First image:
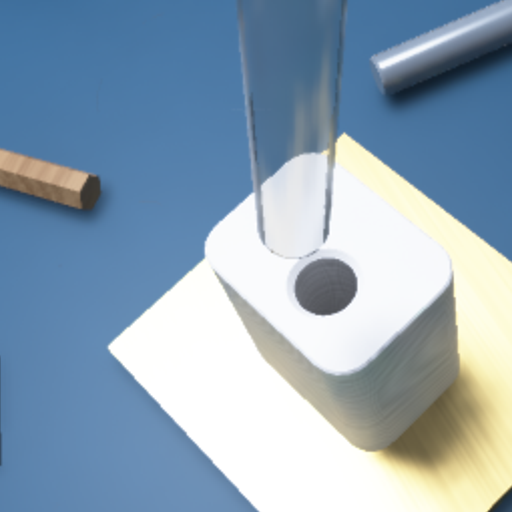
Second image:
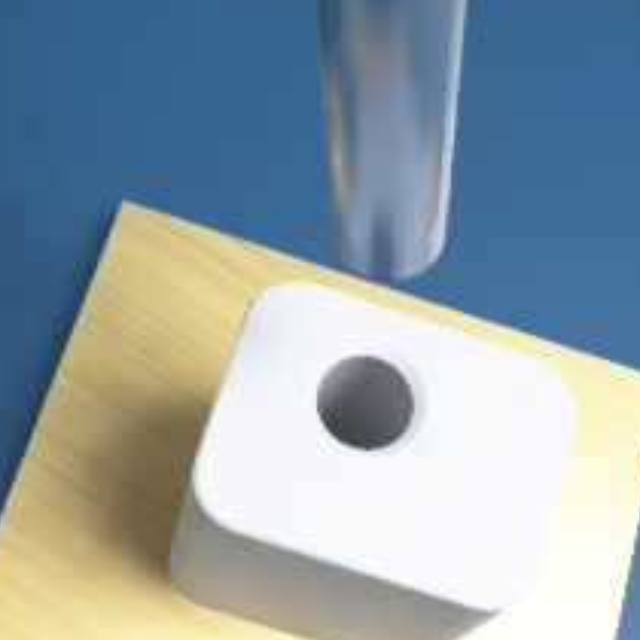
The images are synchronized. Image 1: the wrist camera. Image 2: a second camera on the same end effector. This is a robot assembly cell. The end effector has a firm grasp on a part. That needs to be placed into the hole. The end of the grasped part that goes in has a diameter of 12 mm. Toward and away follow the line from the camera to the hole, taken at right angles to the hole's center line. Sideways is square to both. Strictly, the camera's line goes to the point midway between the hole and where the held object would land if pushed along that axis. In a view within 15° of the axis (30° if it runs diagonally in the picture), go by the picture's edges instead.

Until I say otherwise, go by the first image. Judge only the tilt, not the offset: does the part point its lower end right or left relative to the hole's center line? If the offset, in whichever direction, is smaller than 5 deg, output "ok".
Left

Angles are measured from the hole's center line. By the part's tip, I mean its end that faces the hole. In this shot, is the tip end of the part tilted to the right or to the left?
It's tilted to the left.

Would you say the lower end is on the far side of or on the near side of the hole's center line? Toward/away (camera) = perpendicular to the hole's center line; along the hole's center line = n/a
Near side

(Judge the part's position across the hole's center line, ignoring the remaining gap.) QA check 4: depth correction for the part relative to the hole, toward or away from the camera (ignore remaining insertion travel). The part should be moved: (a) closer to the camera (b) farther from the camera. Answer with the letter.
b

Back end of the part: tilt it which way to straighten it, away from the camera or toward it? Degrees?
Away from the camera, 7.8°

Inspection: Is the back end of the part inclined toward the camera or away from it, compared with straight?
The back end is inclined 7.8° toward the camera.
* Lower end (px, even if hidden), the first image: (293, 227)
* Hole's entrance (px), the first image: (324, 283)
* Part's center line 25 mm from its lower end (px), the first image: (292, 153)
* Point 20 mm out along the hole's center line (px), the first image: (308, 235)
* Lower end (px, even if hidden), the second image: (389, 232)
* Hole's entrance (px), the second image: (367, 398)
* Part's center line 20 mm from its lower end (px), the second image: (389, 147)
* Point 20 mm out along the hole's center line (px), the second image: (397, 346)
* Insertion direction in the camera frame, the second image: [-0.17, 0.36, 0.92]
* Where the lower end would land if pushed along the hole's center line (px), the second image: (334, 349)
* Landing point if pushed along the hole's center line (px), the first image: (326, 318)

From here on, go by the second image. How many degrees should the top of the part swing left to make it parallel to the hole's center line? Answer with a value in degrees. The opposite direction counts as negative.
-9.7

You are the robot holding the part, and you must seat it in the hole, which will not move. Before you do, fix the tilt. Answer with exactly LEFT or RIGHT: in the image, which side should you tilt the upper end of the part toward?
RIGHT
